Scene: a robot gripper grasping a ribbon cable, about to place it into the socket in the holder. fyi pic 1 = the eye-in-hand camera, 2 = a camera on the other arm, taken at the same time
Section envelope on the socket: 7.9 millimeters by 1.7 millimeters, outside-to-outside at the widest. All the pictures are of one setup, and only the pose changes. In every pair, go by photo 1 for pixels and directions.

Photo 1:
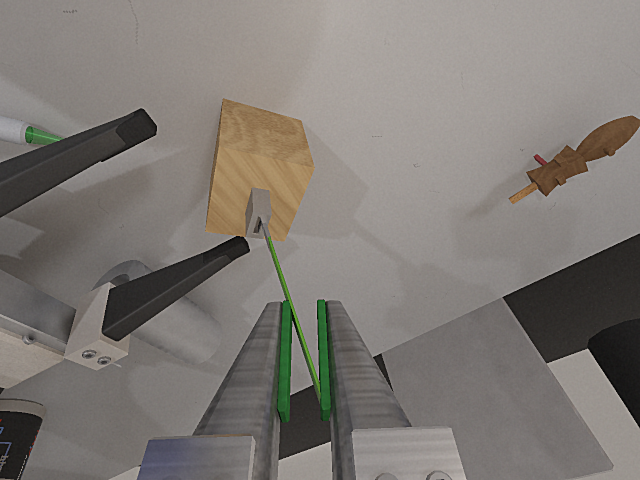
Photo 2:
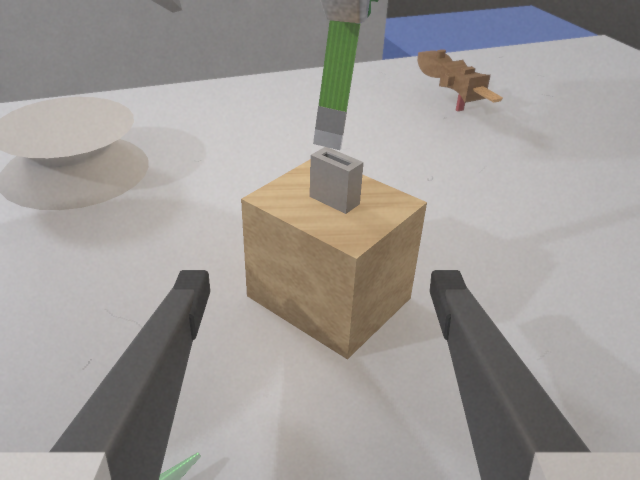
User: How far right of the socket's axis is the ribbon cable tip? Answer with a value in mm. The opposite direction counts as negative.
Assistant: +1.6

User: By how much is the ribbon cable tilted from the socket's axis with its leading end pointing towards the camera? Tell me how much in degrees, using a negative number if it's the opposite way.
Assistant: +1.9

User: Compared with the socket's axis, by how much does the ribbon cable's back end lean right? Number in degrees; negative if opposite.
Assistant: +10.1

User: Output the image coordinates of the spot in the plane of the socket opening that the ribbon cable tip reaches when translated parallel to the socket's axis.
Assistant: [262, 218]

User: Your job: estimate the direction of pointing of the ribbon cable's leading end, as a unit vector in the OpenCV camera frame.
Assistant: [-0.34, -0.73, 0.60]

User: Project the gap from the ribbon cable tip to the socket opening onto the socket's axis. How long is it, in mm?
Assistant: 1.8 mm

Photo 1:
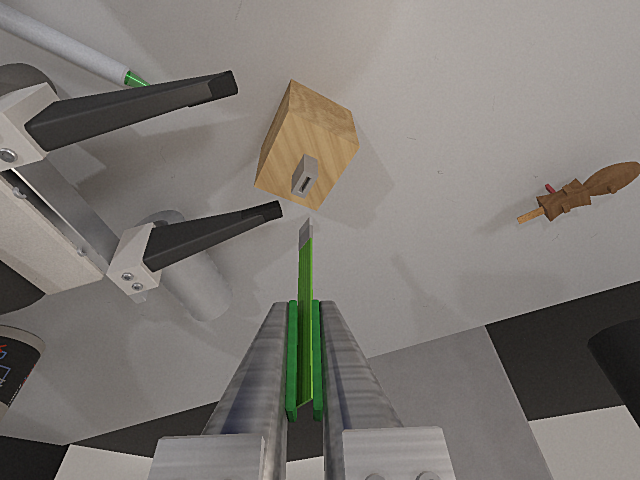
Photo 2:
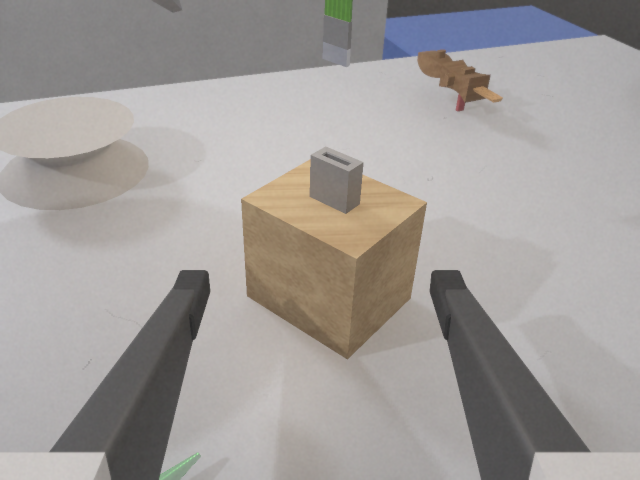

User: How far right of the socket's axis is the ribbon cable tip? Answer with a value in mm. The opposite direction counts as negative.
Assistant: +0.5

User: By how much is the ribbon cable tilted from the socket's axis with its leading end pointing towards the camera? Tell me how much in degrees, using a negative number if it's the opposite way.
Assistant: -0.2

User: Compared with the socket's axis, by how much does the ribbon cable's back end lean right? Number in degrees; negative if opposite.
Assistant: -0.6

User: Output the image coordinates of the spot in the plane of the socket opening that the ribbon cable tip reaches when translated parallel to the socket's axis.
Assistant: [305, 182]

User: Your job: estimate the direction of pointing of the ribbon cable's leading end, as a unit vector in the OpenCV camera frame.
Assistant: [-0.02, -0.71, 0.70]

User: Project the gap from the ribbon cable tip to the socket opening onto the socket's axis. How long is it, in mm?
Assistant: 24.7 mm

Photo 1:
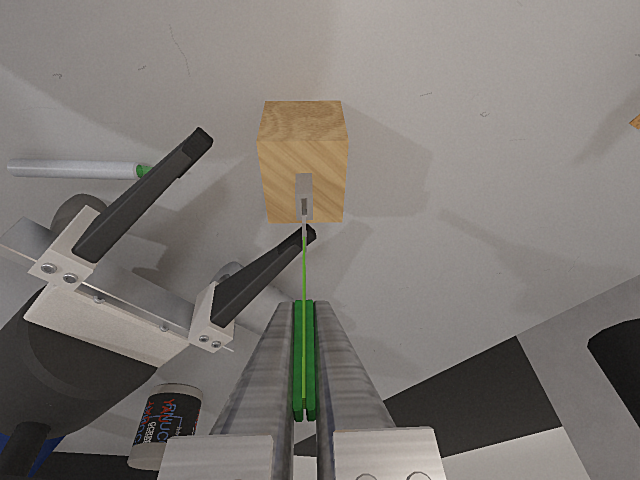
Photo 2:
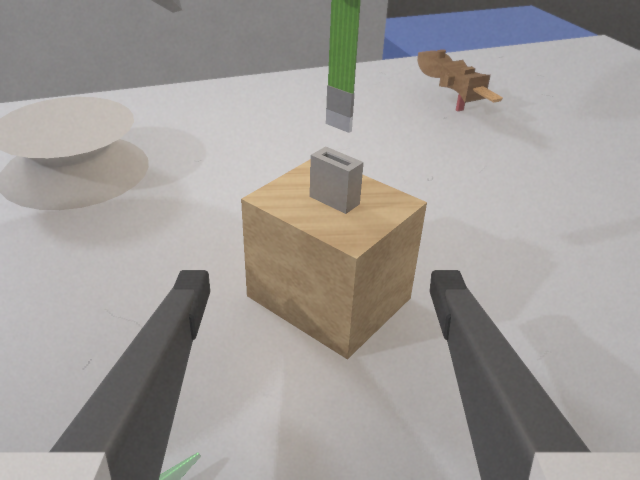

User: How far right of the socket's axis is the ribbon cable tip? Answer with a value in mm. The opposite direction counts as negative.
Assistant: 0.0

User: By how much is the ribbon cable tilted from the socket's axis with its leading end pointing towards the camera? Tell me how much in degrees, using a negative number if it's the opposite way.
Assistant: 0.0

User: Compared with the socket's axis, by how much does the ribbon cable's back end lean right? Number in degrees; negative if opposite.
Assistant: 0.0

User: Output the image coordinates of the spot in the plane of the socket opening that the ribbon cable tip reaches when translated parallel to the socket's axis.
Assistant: [304, 207]

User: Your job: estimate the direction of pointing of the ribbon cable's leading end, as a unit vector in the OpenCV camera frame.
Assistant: [-0.04, -0.71, 0.70]

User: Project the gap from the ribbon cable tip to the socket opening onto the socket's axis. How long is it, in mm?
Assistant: 8.7 mm

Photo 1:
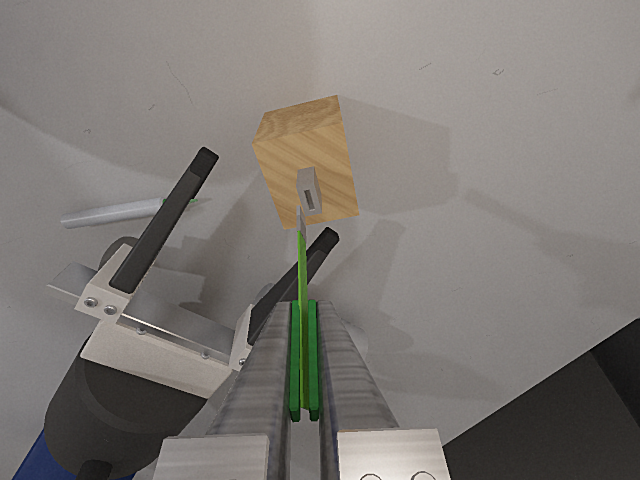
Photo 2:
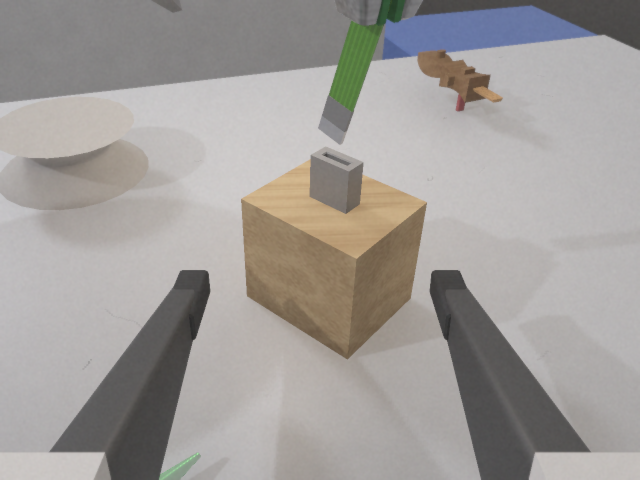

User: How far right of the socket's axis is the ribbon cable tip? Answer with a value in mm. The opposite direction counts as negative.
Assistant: -2.6

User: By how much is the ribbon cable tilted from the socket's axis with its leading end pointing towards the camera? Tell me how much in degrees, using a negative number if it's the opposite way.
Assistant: +16.2

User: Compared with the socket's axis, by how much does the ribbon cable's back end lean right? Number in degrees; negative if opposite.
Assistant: +3.7

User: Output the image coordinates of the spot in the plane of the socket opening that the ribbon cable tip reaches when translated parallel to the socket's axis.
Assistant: [301, 200]

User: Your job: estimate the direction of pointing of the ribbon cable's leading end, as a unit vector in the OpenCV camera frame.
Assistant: [-0.05, -0.82, 0.57]

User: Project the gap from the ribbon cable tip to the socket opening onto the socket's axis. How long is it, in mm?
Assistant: 7.2 mm
